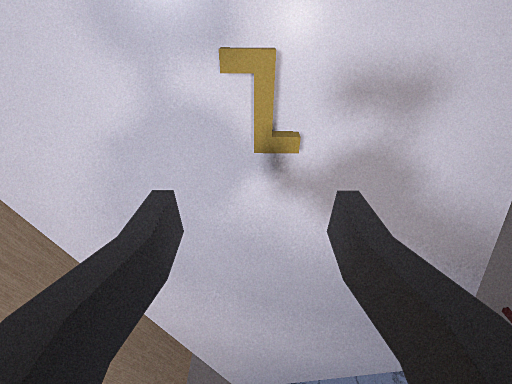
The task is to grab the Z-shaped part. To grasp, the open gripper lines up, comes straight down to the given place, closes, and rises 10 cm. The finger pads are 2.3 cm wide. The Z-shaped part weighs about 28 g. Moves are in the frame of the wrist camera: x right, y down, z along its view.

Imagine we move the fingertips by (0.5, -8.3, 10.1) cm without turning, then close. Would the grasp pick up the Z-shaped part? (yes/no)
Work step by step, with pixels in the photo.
Open fingertips: (223, 106) and (299, 106)
Their height above the table: 0.7 cm
Way in: clear.
The fingers overlap it by 0.8 cm from their tips.
Width at the pads: 1.5 cm
Once gripped, the pads press on it head-on.
Weight: about 28 g
Center of mass: (263, 105), 0.1 cm horizontally from the middle of where it's gripped
The pads can hold that.
Answer: yes

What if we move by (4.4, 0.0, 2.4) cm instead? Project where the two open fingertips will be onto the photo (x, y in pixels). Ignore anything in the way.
(276, 209) and (399, 209)

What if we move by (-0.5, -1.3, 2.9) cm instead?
(187, 183) and (305, 183)

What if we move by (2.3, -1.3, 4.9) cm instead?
(241, 184) and (343, 184)

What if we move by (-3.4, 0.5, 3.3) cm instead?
(139, 216) and (253, 216)
